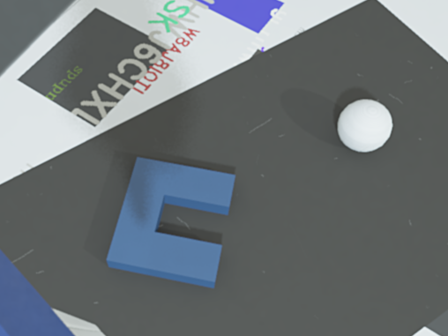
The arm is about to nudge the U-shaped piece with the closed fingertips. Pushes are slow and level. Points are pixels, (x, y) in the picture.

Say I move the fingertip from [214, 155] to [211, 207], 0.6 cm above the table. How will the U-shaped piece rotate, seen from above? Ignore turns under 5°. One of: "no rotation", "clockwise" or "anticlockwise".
clockwise
